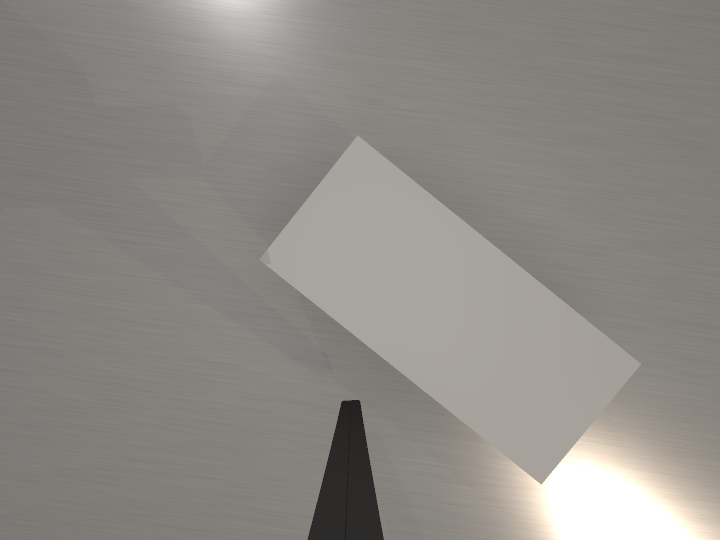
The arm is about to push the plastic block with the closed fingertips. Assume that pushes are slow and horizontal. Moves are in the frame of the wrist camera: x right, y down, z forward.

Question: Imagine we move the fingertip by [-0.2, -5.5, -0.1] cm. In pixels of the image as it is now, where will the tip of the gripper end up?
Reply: [345, 268]

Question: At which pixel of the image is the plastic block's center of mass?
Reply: [438, 305]

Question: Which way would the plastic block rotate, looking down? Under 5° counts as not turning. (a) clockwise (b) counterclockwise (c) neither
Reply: a
